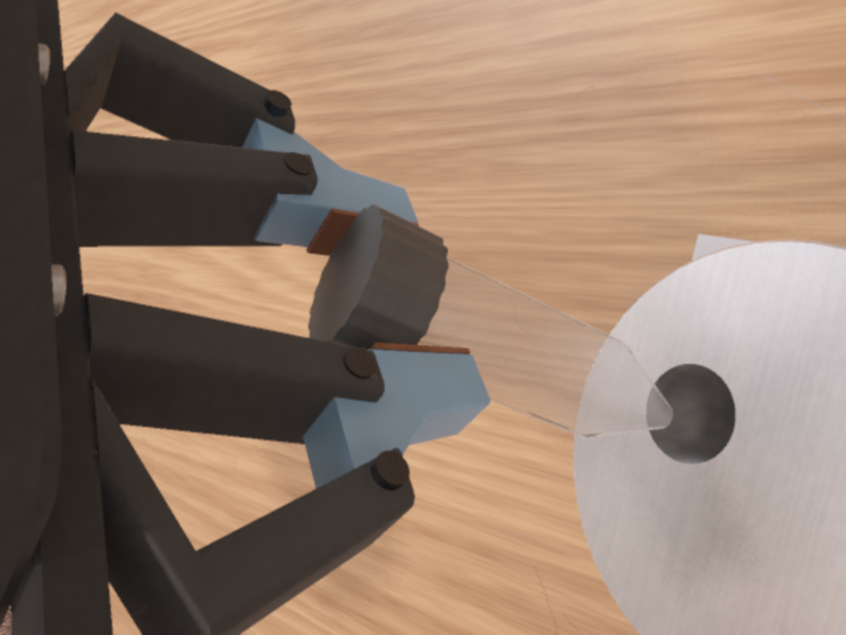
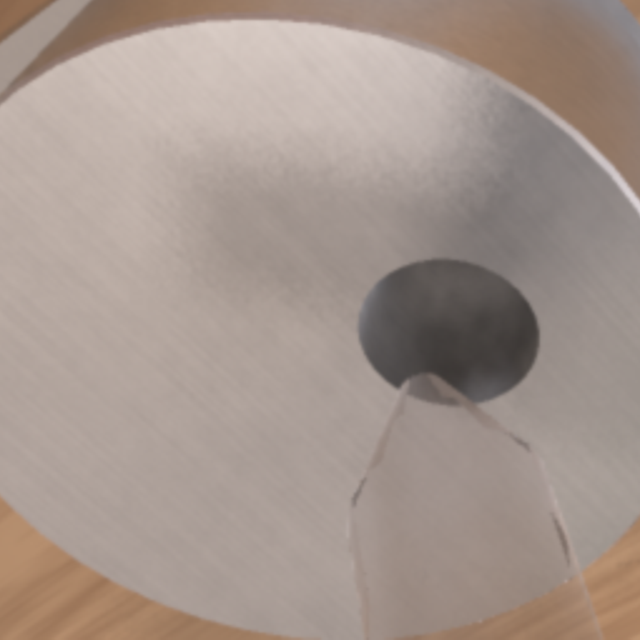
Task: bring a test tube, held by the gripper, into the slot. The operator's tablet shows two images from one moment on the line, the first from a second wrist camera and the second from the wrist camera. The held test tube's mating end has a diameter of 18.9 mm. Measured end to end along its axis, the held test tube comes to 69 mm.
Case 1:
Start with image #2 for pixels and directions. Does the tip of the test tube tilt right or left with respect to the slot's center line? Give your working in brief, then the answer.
Tip at [421, 392]
30 mm back along its center line: [476, 614]
If it were straight, that would be at [355, 623]
The difference has a component of 115.0 px right
At about 11.8 px/mm, that's 115.0 / 11.8 = 9.7 mm
Its back end leans asin(9.7 / 30) = 19° that way, so its tip points left
Answer: Left
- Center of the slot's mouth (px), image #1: [688, 413]
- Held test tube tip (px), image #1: [663, 416]
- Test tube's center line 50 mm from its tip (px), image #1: [446, 320]
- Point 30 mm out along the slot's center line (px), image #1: [592, 407]
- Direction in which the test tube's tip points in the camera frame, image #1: [0.84, 0.37, 0.40]
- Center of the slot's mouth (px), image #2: [449, 334]
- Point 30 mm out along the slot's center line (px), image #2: [392, 538]
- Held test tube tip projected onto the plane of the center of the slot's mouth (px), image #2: [438, 334]
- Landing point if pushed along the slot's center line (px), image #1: [691, 418]

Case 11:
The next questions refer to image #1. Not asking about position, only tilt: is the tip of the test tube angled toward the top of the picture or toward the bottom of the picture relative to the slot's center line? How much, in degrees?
Down, 16 deg

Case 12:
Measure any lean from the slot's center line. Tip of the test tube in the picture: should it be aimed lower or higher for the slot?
higher
